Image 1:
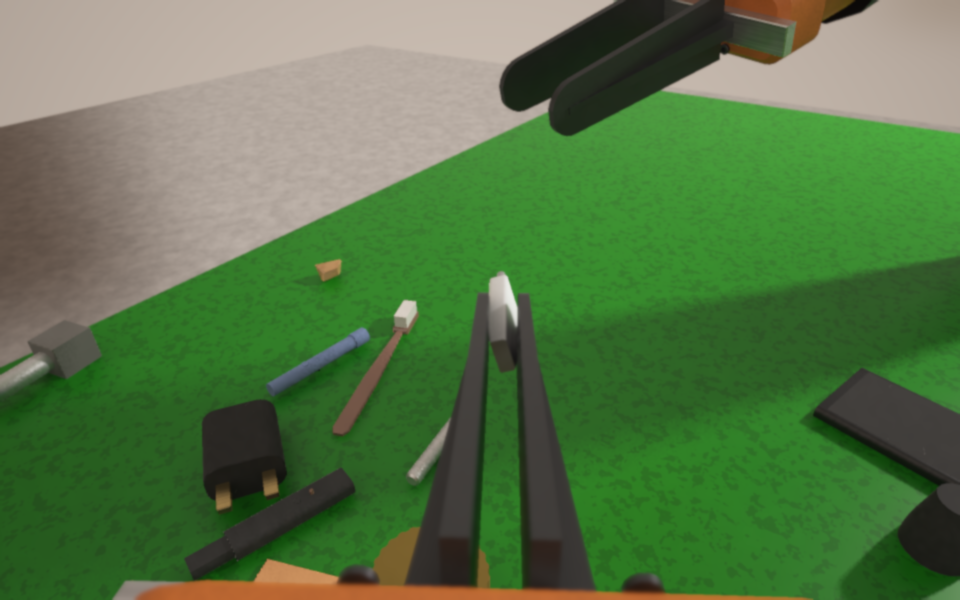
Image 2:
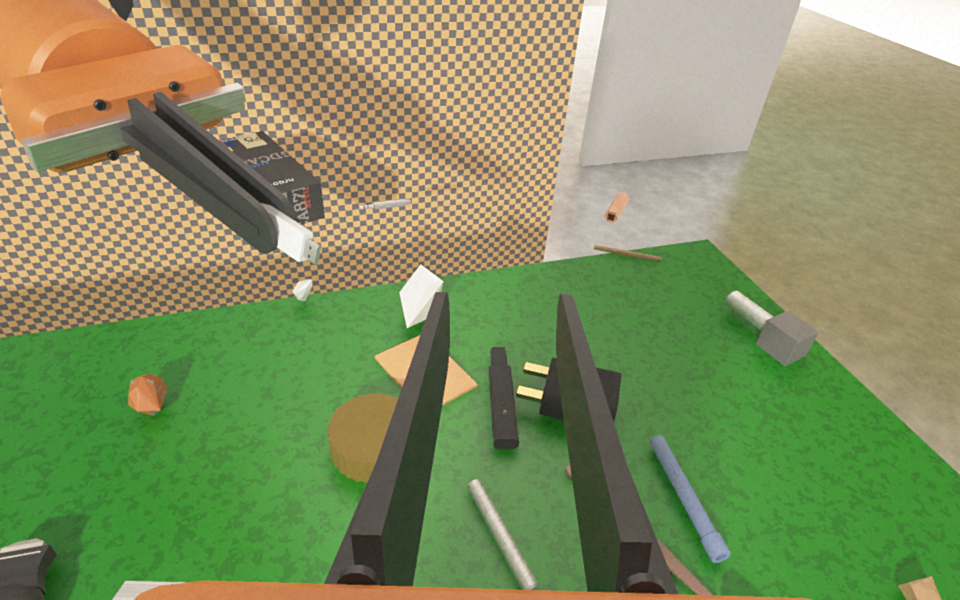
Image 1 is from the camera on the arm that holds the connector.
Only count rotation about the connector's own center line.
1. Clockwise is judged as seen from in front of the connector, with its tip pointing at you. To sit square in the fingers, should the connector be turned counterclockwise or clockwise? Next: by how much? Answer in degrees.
counterclockwise, 16°

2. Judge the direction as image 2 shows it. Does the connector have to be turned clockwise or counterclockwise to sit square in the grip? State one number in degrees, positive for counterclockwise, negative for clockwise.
16
